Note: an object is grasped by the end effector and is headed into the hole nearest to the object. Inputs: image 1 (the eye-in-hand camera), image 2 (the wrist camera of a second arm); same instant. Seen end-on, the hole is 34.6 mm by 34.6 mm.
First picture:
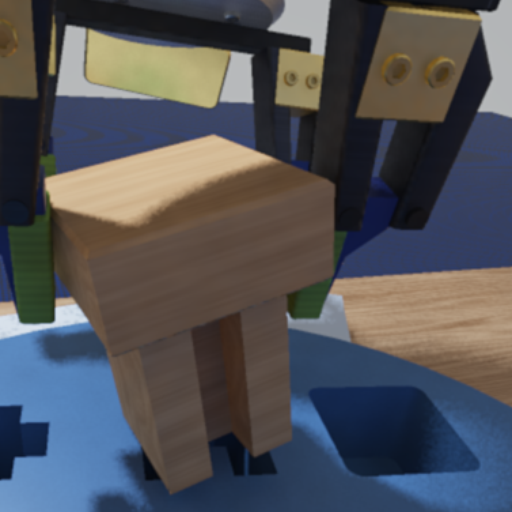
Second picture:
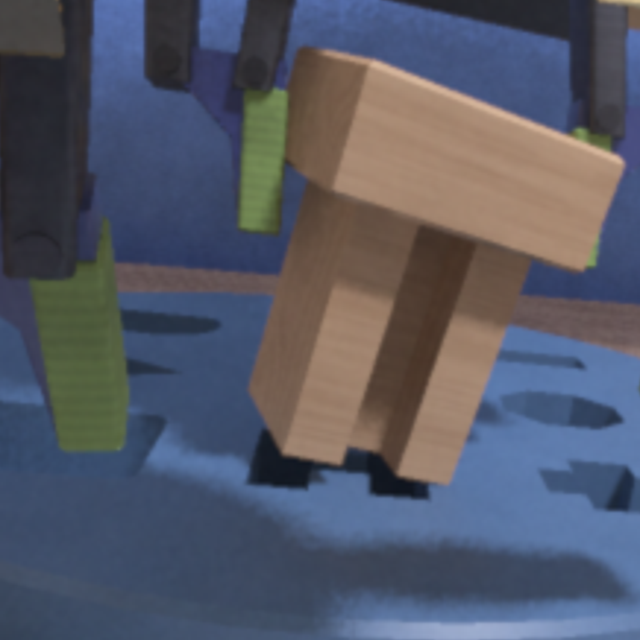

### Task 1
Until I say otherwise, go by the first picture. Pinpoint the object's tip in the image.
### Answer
(203, 427)
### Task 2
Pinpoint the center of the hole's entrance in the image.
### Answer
(201, 432)
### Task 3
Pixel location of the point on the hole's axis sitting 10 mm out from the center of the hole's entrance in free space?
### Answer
(205, 404)
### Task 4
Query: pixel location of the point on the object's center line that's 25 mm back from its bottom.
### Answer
(191, 351)
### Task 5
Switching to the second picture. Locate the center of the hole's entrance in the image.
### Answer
(340, 462)
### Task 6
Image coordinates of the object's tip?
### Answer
(345, 435)
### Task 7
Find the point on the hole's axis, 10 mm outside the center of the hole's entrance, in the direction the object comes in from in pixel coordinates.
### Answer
(344, 414)
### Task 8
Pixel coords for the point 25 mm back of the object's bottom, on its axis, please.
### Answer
(382, 319)
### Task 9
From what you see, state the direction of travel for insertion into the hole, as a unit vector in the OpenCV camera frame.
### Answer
[-0.12, 0.92, 0.37]
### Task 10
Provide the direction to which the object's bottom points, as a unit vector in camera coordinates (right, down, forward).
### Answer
[-0.33, 0.88, 0.34]
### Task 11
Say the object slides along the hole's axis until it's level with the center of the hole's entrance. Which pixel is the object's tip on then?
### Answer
(343, 457)
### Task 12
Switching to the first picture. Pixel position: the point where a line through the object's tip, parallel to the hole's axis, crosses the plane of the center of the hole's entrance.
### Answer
(201, 440)
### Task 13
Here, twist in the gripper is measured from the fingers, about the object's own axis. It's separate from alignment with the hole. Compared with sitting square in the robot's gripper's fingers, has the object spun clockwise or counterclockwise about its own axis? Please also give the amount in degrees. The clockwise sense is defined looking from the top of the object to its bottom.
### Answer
15° counterclockwise
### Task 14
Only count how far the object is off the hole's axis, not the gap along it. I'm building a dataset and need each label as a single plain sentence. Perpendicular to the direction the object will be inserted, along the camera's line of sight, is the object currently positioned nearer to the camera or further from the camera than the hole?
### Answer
It is positioned nearer to the camera.
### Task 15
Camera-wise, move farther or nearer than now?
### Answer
Farther
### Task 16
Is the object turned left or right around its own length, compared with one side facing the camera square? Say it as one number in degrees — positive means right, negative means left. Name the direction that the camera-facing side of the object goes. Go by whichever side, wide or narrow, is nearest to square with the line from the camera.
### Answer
+20
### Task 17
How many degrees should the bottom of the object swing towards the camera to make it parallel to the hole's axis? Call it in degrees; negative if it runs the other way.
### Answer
+3
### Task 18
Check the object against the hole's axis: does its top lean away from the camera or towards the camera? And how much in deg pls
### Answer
3° towards
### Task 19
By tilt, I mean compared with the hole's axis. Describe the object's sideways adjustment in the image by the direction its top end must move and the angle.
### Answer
Right, 12°
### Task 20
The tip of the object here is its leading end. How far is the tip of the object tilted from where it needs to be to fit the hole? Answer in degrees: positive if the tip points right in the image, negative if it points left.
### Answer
+12°
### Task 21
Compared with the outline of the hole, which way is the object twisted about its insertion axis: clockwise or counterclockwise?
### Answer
It's twisted counterclockwise.
